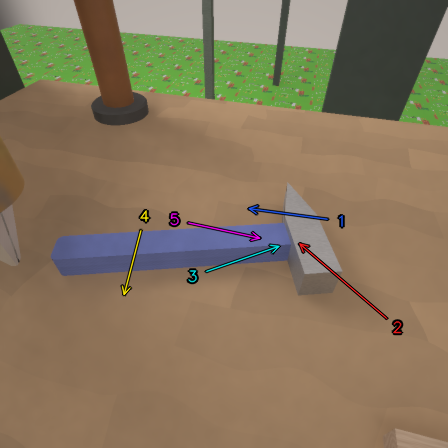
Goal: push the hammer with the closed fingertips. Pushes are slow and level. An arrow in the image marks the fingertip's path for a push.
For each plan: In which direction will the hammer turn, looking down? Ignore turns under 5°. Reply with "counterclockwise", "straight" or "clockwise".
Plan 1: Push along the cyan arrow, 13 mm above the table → clockwise
